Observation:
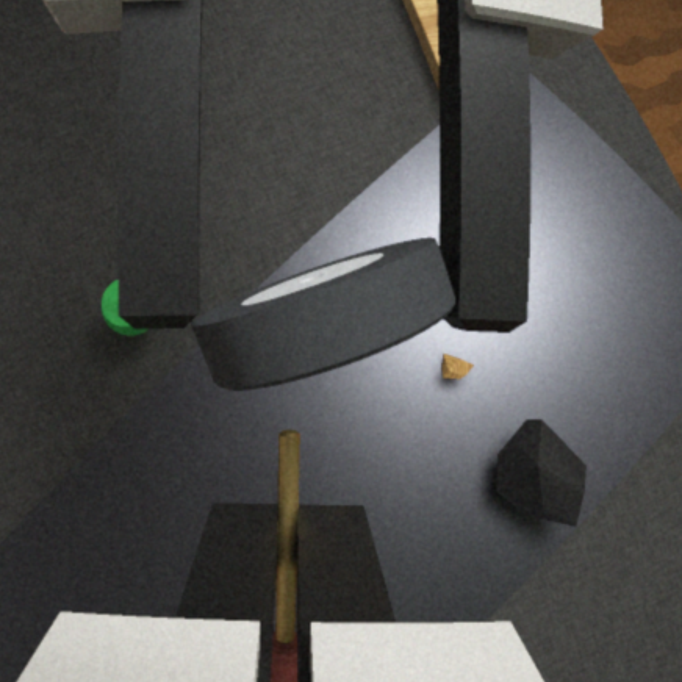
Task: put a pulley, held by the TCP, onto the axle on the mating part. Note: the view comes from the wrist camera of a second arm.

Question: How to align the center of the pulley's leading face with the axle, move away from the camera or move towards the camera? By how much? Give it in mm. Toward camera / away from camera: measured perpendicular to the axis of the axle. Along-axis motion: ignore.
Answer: Away, 2.7 mm

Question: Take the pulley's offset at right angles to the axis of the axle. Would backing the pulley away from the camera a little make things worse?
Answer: No

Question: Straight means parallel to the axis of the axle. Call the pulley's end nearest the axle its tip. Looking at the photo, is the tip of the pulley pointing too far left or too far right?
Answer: It's pointing too far right.

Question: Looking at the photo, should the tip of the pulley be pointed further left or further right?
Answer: It should be pointed further left.

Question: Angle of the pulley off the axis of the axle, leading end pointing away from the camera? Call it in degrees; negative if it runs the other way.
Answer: 3

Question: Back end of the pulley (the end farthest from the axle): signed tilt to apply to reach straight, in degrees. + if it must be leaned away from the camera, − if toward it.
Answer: 3°

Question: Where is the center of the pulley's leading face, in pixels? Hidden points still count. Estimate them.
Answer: (334, 341)

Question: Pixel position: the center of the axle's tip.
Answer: (289, 431)

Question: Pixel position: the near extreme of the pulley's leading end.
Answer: (341, 368)

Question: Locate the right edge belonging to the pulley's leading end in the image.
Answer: (454, 302)

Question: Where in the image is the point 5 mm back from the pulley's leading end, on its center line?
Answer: (323, 309)

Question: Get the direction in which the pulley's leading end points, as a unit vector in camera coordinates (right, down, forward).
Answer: [0.35, 0.89, 0.30]

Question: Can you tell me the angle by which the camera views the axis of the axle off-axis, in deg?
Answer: 75°

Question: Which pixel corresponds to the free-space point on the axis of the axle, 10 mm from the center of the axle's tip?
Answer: (290, 366)

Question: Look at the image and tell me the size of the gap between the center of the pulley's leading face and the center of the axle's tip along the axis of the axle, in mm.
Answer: 14.3 mm

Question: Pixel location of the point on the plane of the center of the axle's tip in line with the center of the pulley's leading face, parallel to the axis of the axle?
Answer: (331, 437)

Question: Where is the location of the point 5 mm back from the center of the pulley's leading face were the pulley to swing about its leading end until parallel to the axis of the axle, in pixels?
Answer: (335, 307)
